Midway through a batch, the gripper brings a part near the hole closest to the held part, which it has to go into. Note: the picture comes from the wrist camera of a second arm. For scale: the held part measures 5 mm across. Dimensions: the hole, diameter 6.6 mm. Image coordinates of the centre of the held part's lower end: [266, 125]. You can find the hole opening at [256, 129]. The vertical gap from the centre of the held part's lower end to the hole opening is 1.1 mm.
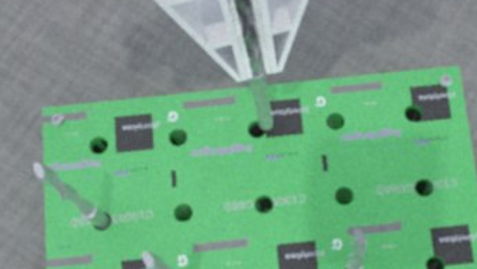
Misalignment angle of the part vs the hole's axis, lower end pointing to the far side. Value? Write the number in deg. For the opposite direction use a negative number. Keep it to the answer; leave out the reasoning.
-10

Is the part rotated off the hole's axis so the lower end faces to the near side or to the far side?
near side

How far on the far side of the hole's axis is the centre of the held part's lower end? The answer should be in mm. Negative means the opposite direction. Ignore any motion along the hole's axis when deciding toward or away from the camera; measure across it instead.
+0.1

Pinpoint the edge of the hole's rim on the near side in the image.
[259, 137]

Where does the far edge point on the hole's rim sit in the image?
[254, 120]

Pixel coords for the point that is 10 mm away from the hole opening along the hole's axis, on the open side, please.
[253, 115]

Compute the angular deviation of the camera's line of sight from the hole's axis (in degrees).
28°

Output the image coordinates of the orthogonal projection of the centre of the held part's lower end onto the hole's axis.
[256, 127]

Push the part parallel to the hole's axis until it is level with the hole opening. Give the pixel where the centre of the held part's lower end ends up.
[266, 126]
